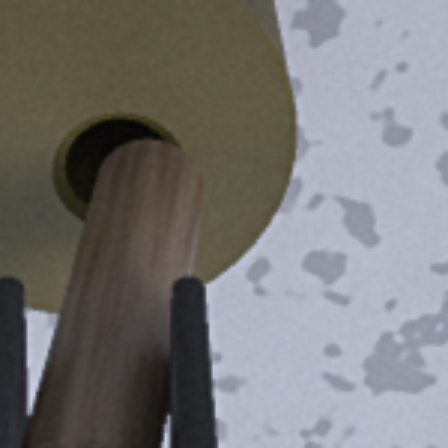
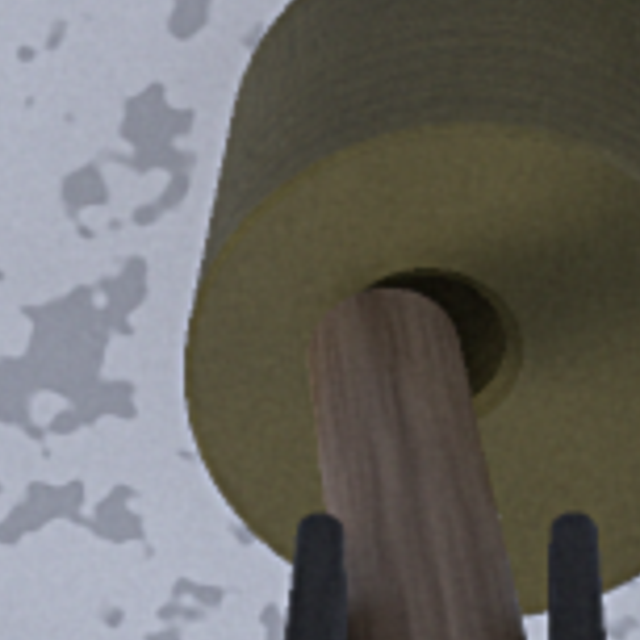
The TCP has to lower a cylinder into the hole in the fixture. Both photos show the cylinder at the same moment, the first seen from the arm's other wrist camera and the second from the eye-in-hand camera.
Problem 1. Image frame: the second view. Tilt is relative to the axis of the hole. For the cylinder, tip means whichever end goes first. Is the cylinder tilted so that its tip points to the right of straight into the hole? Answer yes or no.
no
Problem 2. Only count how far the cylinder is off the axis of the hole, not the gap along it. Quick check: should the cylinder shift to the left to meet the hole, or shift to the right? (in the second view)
It should shift to the right.
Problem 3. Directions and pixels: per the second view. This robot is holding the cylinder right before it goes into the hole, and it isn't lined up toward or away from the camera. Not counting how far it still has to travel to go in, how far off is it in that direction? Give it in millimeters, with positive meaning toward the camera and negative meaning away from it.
+0.7 mm
